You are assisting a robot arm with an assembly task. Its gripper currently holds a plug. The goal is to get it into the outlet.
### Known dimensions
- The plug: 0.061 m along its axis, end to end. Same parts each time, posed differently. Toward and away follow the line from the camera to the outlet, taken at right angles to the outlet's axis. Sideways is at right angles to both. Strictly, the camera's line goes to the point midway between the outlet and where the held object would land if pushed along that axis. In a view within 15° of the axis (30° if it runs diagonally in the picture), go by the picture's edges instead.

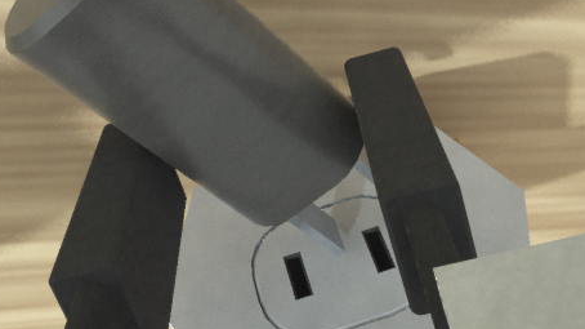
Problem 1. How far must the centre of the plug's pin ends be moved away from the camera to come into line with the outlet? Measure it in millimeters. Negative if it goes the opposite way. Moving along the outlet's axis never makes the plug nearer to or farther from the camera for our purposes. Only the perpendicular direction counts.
-4.1

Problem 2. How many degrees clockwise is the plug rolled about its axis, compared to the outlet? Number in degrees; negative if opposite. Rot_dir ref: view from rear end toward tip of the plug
1

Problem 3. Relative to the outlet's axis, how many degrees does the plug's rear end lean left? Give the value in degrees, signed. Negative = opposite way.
27

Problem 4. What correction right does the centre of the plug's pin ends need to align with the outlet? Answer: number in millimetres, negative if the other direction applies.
-6.5

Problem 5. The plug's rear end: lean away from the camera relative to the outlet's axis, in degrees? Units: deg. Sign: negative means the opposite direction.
3

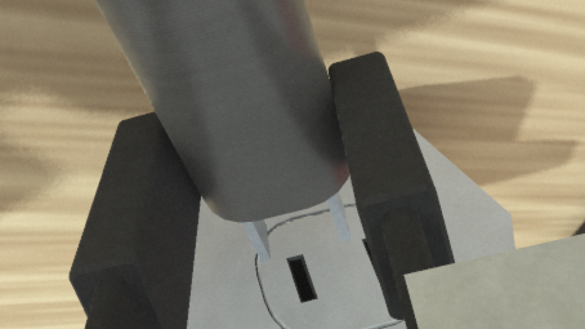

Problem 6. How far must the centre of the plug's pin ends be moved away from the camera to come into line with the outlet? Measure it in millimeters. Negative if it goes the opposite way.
-1.9

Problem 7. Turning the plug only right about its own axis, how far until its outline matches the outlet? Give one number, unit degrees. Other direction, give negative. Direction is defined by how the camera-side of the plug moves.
9

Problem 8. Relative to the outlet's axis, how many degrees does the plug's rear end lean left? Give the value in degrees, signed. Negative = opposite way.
16

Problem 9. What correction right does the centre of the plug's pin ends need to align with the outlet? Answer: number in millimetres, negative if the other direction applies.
6.2

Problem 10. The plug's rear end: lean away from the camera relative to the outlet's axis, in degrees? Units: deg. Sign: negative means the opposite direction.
2

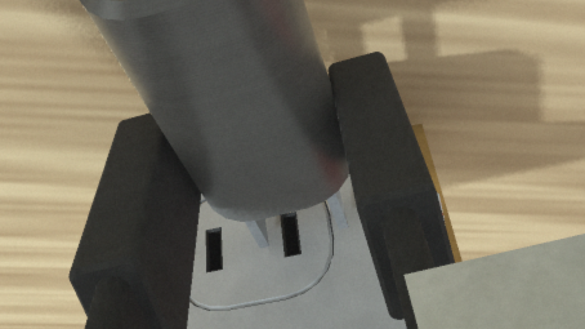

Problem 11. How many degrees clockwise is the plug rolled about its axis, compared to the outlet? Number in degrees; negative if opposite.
-3

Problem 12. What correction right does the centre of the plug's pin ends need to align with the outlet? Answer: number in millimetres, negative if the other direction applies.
-8.4

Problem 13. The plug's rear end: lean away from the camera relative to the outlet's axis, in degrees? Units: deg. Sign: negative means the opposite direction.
-3

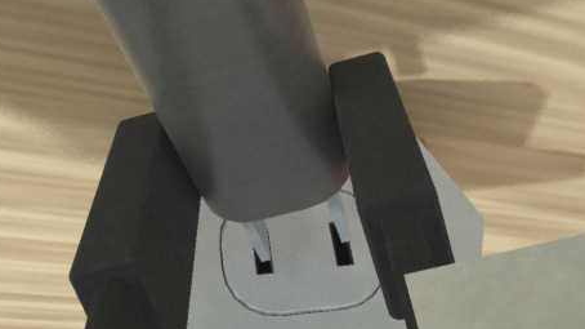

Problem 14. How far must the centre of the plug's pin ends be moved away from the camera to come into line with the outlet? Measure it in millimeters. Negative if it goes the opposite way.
0.0

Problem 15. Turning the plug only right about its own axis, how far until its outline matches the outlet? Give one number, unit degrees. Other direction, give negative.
0

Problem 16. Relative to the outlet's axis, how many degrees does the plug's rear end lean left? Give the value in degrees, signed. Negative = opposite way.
16

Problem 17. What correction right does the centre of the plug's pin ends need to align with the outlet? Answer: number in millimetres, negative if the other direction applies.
-0.2

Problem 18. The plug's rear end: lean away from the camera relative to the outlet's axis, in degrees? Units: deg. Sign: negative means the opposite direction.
5

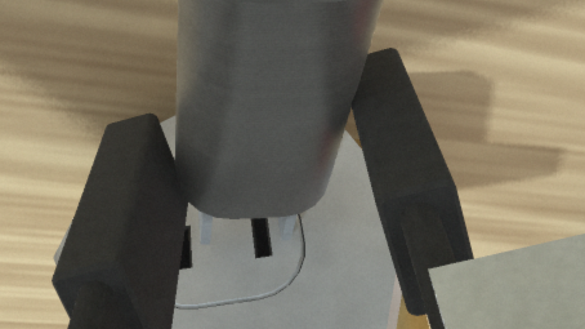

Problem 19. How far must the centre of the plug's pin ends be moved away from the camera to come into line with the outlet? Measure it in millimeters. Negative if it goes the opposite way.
-0.8

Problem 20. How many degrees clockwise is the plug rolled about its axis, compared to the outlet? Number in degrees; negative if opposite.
0

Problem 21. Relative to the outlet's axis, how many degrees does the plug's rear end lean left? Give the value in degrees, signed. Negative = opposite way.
-10

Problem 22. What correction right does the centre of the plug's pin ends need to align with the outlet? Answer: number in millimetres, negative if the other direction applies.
-4.0

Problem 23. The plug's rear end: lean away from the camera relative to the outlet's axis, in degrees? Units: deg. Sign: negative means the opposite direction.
-6
